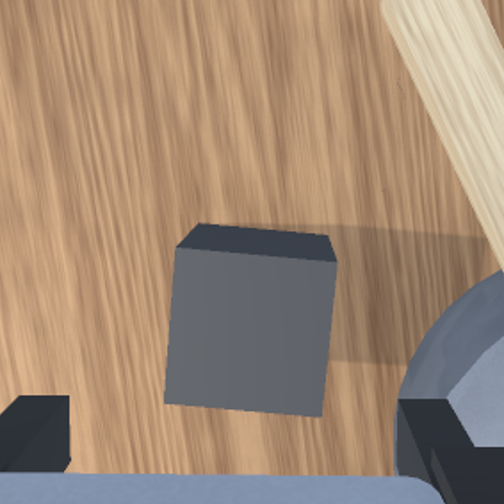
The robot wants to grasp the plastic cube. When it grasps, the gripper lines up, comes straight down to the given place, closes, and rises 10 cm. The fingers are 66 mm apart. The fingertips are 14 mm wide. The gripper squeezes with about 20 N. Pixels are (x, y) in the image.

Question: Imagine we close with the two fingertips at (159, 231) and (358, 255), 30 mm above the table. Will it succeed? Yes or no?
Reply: Yes
